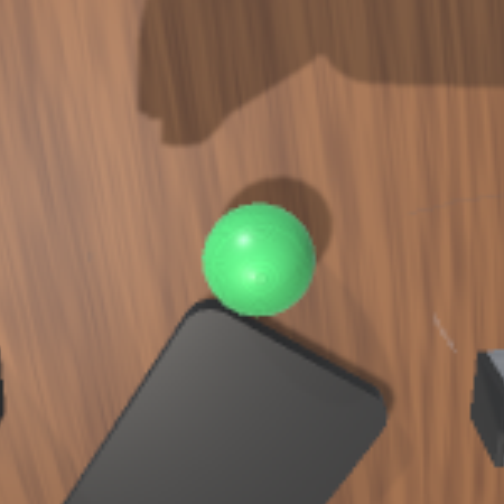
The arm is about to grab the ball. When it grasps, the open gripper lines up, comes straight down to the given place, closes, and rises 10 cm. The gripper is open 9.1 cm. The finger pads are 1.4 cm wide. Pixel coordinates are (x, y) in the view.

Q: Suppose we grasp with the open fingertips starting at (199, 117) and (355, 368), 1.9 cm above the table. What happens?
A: It's held firmly, and lifts cleanly.
